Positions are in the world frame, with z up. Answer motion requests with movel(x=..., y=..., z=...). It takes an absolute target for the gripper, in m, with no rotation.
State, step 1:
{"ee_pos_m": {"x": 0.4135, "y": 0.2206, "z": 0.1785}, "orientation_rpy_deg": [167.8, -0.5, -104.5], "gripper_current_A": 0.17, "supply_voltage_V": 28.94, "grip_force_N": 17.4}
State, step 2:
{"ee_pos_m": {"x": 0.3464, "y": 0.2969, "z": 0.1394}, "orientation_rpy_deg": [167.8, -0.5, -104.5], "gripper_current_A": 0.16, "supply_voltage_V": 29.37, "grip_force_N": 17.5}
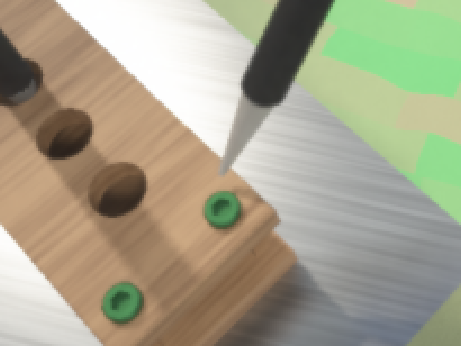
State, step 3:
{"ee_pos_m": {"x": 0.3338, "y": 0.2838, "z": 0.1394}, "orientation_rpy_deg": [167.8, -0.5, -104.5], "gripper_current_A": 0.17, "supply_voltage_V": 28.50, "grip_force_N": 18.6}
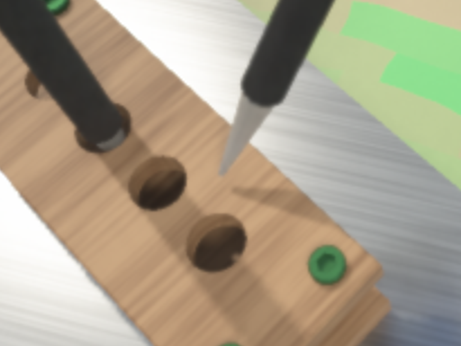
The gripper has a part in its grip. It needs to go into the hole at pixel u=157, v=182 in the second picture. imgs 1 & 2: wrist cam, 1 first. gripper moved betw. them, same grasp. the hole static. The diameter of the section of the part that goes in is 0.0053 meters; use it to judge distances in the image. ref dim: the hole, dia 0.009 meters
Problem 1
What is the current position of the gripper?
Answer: {"x": 0.3338, "y": 0.2838, "z": 0.1394}
